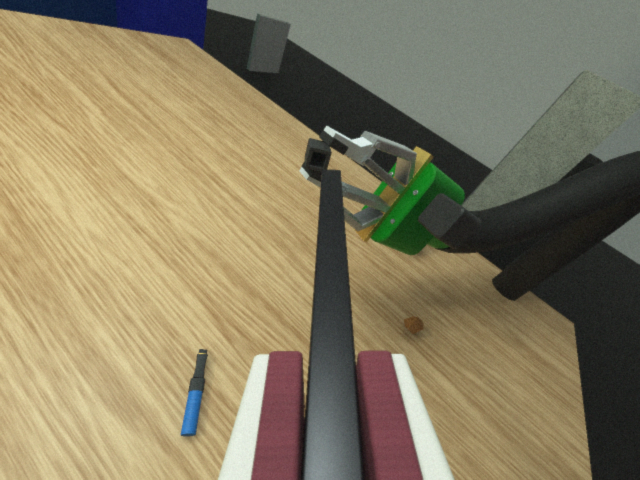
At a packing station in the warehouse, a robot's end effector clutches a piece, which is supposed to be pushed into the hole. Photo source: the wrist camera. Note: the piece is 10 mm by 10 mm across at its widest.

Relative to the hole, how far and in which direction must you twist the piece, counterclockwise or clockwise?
Twist it 14° clockwise.

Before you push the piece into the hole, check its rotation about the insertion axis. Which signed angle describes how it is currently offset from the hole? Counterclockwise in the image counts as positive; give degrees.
+14°

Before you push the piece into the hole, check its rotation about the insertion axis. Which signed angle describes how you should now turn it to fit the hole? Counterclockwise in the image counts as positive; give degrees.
-14°

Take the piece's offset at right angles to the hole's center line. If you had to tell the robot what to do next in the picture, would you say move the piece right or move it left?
I'd say move it left.

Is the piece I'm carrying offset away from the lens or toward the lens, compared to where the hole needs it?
It's offset toward the lens.

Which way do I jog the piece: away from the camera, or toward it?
away

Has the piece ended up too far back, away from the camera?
No

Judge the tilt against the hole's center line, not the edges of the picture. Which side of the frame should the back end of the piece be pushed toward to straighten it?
Right
